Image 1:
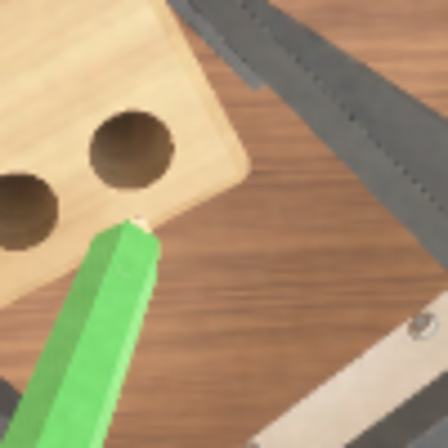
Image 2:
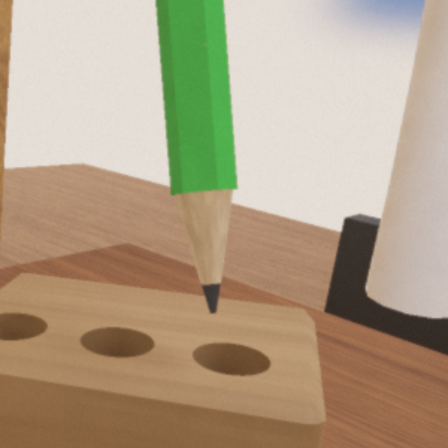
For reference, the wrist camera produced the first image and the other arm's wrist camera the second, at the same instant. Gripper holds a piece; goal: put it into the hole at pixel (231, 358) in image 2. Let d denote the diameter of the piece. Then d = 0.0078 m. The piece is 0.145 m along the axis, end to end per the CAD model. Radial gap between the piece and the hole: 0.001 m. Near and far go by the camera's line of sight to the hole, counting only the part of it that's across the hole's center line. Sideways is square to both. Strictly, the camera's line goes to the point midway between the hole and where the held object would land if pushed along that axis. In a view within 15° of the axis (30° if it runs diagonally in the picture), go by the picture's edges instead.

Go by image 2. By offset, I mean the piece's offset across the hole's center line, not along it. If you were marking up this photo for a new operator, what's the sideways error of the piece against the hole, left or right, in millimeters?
Left, 3 mm
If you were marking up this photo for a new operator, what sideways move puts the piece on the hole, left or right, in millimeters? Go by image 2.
Right, 3 mm
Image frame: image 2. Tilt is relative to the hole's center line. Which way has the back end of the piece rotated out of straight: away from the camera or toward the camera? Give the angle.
Away from the camera, 12°
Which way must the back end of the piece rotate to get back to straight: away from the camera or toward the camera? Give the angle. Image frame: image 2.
Toward the camera, 12°
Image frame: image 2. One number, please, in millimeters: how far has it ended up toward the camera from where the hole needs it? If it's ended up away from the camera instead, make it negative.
+5 mm
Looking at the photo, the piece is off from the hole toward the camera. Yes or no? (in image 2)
Yes
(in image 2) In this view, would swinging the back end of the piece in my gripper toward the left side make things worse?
Yes
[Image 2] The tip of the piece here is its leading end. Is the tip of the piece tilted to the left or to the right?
The tip is tilted to the right.
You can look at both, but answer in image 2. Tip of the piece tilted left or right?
Right
